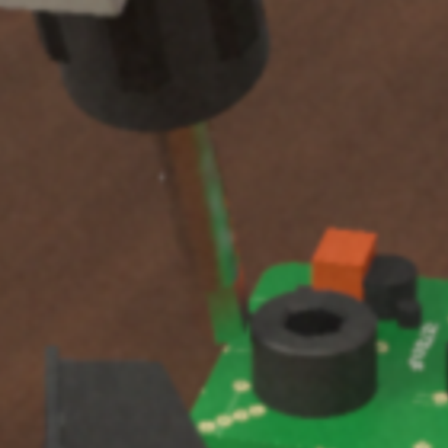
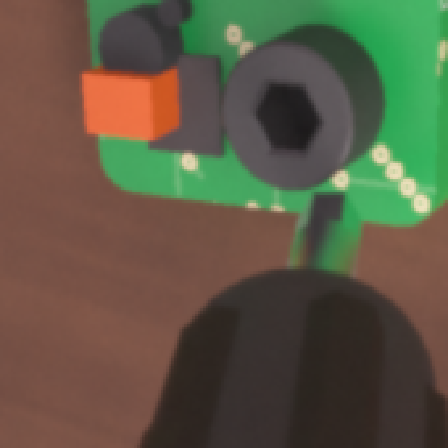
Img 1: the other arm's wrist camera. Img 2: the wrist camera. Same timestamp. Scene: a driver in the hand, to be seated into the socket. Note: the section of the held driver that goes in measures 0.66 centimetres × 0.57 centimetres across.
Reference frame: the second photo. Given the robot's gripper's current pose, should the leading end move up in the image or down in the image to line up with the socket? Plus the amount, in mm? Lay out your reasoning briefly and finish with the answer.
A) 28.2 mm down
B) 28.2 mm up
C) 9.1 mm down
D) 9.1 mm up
Leading end at [330, 218], socket at [284, 119]
Gap along the axis ≈ 1.2 mm
Pushed straight in, it lands at [334, 215]
Its miss has a component of 89.7 px down in the image
Scale that way ≈ 9.86 px/mm
Offset = 89.7 / 9.86 = 9.1 mm
=> D
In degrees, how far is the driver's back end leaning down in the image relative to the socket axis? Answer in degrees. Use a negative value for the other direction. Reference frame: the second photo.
0
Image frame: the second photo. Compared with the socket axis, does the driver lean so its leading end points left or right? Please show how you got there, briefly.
Leading end at [330, 218]
50 mm back along its center line: [298, 424]
If it were straight, that would be at [83, 398]
The difference has a component of 199.7 px right
At about 11.22 px/mm, that's 199.7 / 11.22 = 17.8 mm
Its back end leans asin(17.8 / 50) = 21° that way, so its leading end points left
=> left
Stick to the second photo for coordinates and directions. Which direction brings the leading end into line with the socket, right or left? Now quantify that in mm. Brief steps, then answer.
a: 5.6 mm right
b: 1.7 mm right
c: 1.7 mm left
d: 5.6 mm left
Leading end at [330, 218], socket at [284, 119]
Gap along the axis ≈ 1.2 mm
Pushed straight in, it lands at [334, 215]
Its miss has a component of 50.5 px right
Scale that way ≈ 8.97 px/mm
Offset = 50.5 / 8.97 = 5.6 mm
=> d
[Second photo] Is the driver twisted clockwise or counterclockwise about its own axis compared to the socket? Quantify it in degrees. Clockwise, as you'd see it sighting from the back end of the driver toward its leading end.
0 degrees
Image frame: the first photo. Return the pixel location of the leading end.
[224, 324]
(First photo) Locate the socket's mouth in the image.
[313, 319]
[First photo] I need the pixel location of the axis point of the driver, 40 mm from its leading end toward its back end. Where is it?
[171, 86]
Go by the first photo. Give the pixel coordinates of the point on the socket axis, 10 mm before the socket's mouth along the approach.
[311, 244]
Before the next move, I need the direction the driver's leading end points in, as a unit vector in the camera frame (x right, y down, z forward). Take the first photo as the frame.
[0.20, 0.70, 0.69]
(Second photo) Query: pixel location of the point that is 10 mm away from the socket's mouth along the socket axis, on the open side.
[241, 144]
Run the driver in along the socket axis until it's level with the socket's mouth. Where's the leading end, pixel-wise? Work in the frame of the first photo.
[224, 333]
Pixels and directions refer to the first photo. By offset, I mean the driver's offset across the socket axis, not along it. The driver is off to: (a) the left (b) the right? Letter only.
a
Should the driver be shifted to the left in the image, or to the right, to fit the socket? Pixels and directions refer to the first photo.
It should be shifted to the right.
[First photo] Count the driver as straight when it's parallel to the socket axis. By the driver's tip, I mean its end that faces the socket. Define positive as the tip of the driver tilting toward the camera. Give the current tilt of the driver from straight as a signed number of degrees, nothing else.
-20
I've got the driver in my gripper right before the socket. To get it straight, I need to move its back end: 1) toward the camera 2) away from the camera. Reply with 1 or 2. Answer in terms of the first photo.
2
